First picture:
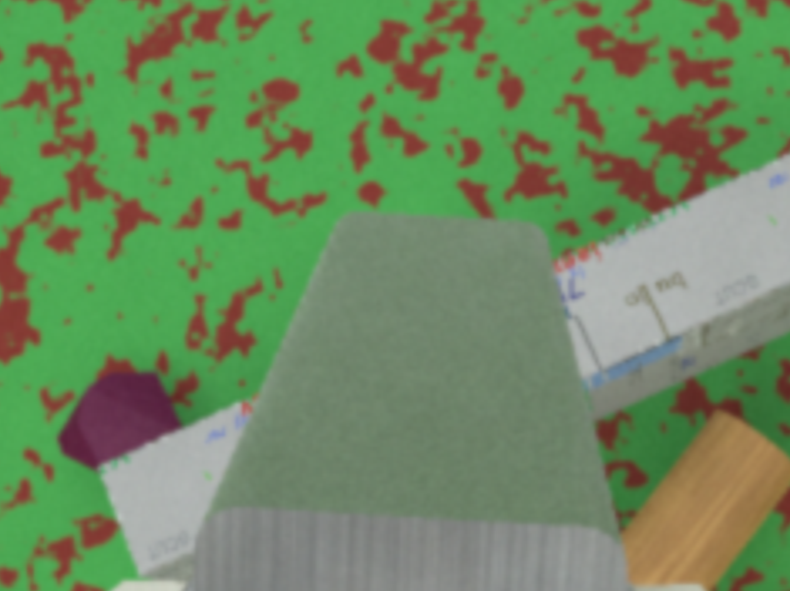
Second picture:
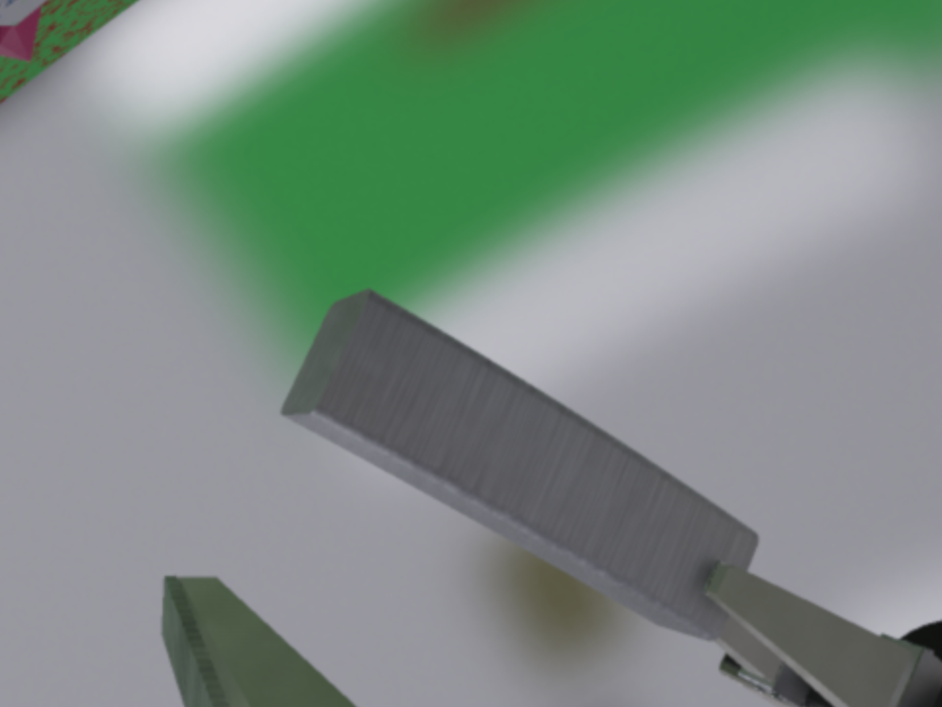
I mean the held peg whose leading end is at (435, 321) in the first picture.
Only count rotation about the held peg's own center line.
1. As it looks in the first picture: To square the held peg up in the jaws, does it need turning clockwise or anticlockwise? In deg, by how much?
4 degrees anticlockwise
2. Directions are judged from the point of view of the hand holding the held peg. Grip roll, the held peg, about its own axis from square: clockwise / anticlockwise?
clockwise
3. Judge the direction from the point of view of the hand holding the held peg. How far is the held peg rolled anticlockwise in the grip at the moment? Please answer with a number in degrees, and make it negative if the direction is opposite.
-4
